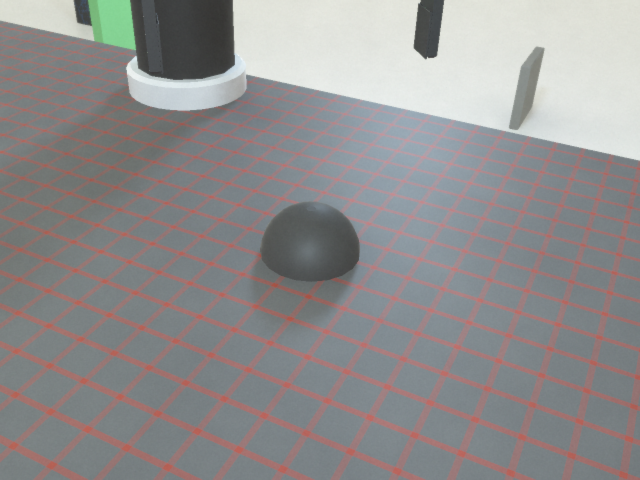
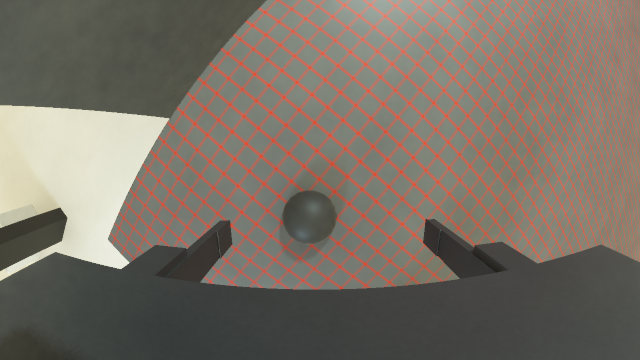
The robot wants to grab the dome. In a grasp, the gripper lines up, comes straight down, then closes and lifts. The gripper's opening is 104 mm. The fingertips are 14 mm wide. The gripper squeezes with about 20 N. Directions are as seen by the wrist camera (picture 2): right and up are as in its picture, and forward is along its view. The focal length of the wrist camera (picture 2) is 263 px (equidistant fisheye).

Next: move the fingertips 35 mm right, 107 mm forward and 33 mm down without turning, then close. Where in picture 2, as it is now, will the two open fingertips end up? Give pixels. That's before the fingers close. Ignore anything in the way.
(307, 244) and (414, 241)

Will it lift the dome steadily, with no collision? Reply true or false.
false

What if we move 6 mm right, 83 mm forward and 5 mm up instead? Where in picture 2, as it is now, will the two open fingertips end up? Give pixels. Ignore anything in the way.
(270, 207) and (393, 206)

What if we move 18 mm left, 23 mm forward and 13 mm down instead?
(217, 244) and (381, 245)

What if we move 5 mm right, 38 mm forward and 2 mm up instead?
(257, 218) and (410, 217)

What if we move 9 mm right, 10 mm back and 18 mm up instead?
(241, 200) and (448, 199)
